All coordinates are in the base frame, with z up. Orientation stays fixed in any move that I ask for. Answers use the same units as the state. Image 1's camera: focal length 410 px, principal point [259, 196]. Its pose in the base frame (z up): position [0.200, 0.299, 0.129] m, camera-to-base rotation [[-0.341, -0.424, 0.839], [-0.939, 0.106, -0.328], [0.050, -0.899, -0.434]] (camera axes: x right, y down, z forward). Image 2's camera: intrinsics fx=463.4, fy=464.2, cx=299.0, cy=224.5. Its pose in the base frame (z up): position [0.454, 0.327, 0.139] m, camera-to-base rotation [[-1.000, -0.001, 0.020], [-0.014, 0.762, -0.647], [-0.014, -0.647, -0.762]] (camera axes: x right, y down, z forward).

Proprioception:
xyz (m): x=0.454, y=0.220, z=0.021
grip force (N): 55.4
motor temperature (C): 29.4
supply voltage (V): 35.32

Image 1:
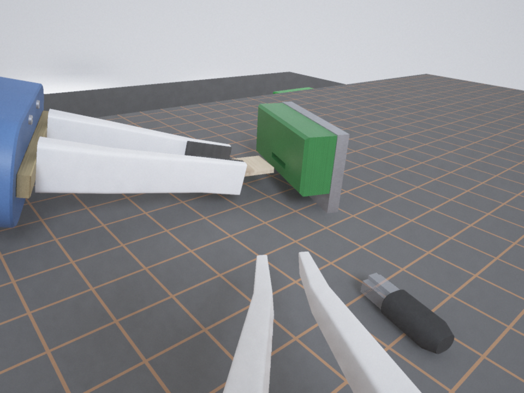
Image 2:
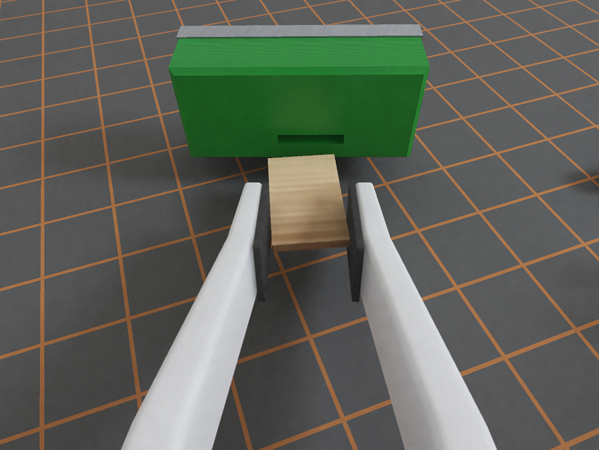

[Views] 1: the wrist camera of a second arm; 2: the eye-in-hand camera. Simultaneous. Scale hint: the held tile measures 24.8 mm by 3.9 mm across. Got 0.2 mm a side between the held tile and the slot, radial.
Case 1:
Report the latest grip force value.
55.4 N
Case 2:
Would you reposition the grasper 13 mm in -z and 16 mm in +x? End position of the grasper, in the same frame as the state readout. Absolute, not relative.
x=0.470, y=0.220, z=0.008
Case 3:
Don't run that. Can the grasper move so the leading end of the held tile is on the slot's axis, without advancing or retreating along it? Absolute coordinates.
x=0.450, y=0.220, z=0.025
